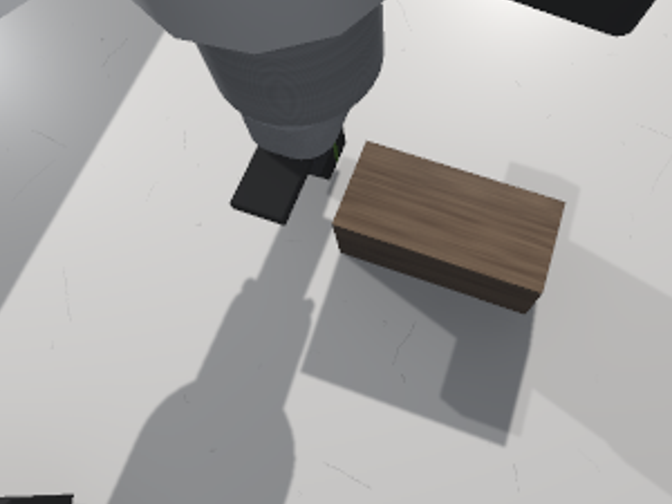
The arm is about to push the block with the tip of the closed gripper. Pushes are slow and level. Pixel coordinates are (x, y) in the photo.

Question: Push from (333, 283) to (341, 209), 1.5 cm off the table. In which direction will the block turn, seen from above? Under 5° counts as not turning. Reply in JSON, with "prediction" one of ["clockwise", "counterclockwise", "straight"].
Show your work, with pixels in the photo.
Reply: In the photo, it goes mostly up.
The center of mass is at (446, 228).
The push's line passes left of the center of mass.
Pushing up, left of the center of mass, turns it clockwise.
Answer: {"prediction": "clockwise"}
